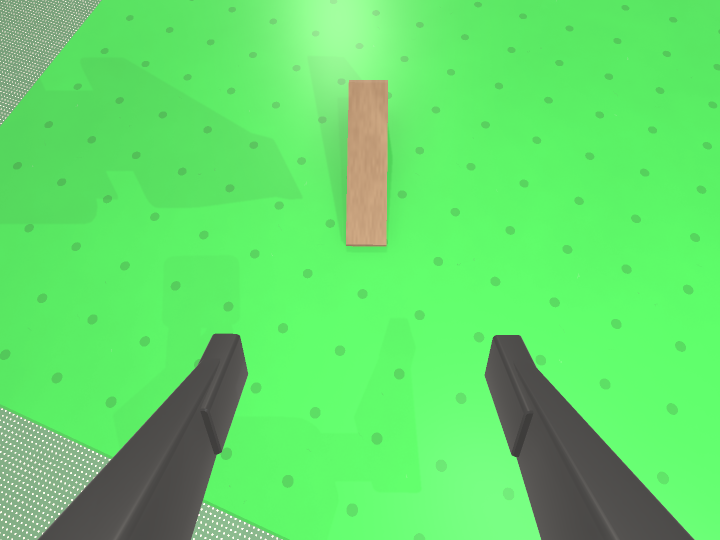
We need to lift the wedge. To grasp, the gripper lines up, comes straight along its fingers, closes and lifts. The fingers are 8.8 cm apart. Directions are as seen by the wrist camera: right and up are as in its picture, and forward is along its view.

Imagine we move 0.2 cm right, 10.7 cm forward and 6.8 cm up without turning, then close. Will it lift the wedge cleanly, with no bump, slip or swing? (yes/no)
yes

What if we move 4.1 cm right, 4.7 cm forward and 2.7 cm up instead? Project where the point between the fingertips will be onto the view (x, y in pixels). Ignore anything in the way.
(450, 279)

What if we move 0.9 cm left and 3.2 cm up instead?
(340, 265)

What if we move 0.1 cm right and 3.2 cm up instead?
(369, 267)

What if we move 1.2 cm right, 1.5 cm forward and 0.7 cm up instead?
(394, 329)

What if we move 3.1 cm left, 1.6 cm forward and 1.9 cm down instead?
(288, 394)

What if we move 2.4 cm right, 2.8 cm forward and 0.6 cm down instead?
(421, 355)

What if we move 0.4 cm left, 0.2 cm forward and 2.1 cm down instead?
(355, 410)

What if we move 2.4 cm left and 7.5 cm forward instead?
(319, 326)
